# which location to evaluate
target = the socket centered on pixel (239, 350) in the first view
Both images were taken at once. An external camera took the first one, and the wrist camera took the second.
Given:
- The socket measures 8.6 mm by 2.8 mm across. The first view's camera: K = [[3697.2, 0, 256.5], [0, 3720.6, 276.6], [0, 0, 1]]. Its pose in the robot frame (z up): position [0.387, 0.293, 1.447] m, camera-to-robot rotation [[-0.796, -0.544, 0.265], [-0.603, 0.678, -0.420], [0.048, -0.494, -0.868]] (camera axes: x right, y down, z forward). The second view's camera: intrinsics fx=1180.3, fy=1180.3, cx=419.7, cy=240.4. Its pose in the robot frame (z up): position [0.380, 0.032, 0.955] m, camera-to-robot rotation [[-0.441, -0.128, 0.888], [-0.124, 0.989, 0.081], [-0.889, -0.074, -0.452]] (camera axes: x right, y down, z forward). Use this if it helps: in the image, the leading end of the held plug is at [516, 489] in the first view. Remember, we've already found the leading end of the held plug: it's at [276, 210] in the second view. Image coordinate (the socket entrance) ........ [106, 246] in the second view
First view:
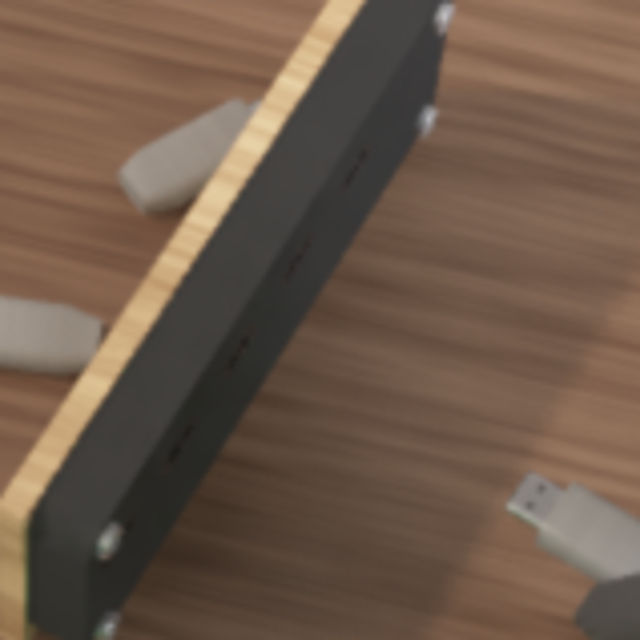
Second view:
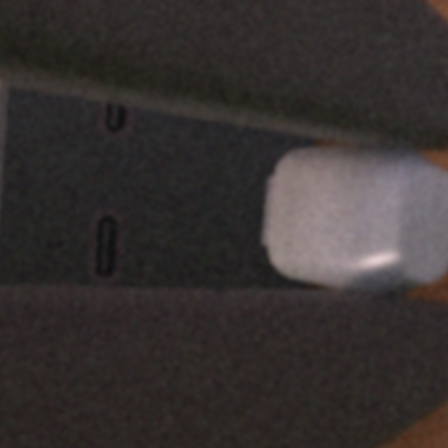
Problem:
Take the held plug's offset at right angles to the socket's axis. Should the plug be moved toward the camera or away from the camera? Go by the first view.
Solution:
toward the camera
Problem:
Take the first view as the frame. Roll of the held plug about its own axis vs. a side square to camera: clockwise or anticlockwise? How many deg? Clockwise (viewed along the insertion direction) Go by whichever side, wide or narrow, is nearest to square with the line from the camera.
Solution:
Can't tell exactly from this view: somewhere between 55 degrees clockwise and 18 degrees clockwise. I'd look again from closer, or from another side.
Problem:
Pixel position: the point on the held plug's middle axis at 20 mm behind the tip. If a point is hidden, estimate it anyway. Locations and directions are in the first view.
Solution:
[623, 554]
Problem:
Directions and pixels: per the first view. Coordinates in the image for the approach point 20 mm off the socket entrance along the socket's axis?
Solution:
[348, 406]
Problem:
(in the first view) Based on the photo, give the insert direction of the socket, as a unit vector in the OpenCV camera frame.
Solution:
[-0.87, -0.44, 0.20]
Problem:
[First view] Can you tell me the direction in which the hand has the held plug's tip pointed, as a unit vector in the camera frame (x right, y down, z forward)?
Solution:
[-0.84, -0.50, 0.22]
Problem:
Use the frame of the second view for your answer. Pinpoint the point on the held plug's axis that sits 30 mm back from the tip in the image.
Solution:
[410, 223]
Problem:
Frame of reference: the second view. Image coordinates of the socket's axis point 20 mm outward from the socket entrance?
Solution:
[142, 244]
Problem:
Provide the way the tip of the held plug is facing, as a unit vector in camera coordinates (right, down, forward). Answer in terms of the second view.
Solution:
[-0.46, -0.05, 0.88]
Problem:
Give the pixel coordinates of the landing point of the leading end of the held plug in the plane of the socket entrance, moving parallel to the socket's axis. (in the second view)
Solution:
[152, 224]
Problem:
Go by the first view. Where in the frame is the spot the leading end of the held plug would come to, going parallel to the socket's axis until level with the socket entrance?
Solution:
[248, 351]
